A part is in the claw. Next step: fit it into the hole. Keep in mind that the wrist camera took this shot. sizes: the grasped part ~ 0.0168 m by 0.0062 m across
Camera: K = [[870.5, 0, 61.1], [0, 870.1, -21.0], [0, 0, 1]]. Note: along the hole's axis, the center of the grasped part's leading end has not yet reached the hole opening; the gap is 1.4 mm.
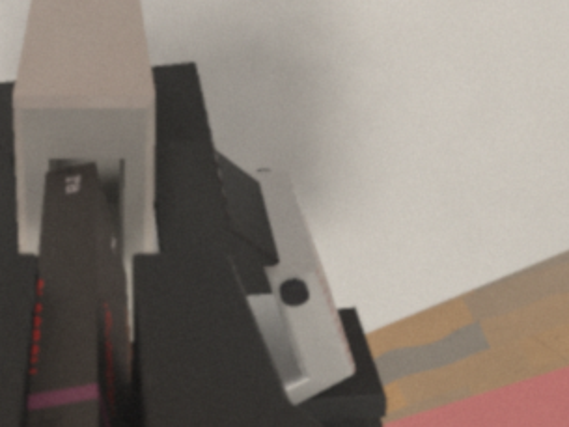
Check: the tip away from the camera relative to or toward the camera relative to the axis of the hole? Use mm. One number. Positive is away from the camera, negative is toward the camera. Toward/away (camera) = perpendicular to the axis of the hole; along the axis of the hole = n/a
-1.9
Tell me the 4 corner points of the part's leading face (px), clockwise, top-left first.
[45, 169], [95, 159], [127, 273], [79, 282]
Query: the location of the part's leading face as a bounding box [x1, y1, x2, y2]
[45, 159, 127, 282]
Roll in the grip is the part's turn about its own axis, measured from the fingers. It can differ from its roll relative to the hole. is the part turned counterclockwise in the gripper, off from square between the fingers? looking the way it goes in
yes
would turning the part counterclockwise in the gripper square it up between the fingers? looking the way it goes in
no
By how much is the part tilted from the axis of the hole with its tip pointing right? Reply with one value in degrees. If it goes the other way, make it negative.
0.0
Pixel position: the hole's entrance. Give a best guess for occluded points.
[87, 228]
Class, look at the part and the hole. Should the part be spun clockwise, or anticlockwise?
clockwise
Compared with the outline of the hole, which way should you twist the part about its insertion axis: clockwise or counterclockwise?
Twist it clockwise.
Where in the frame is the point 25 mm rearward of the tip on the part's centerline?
[85, 377]
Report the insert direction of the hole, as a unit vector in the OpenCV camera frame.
[0.03, -0.32, 0.95]
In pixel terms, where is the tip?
[87, 222]
